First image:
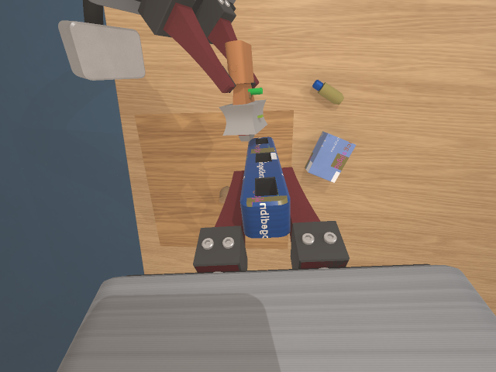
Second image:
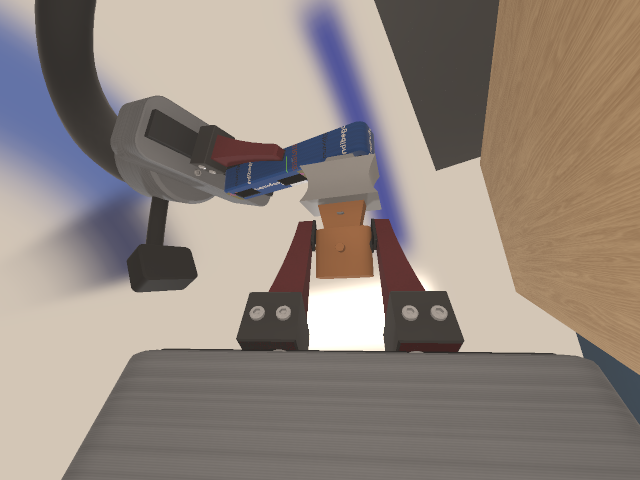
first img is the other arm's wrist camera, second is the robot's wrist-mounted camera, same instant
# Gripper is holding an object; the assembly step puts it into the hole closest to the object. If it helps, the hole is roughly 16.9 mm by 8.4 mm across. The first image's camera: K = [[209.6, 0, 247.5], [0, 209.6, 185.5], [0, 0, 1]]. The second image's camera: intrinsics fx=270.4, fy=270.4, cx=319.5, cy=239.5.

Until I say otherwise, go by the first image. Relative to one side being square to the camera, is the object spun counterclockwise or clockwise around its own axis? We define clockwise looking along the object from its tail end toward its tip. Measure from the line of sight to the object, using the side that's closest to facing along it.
Clockwise
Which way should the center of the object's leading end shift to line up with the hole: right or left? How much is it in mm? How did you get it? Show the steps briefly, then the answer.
Tip at (247, 139), hole at (261, 140)
Gap along the axis ≈ 2.2 mm
Pushed straight in, it lands at (248, 142)
Its miss has a component of 13.8 px left
Scale that way ≈ 1.31 px/mm
Offset = 13.8 / 1.31 = 10.5 mm
Answer: 10.5 mm right
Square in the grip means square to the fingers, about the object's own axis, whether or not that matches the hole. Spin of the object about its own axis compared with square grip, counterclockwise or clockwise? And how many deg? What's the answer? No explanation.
11 deg counterclockwise
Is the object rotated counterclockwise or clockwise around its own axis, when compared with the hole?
Clockwise
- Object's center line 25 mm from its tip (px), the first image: (244, 104)
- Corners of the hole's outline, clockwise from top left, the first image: (256, 138), (266, 137), (267, 143), (256, 144)
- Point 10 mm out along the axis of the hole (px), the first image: (261, 127)
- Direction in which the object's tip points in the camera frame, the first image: [0.10, 0.90, 0.43]
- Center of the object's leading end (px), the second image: (340, 158)
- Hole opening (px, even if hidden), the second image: (349, 163)
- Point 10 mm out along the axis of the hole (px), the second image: (350, 180)
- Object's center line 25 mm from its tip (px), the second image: (342, 204)
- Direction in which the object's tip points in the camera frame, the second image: [-0.01, -0.97, 0.23]
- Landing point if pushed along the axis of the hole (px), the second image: (340, 154)
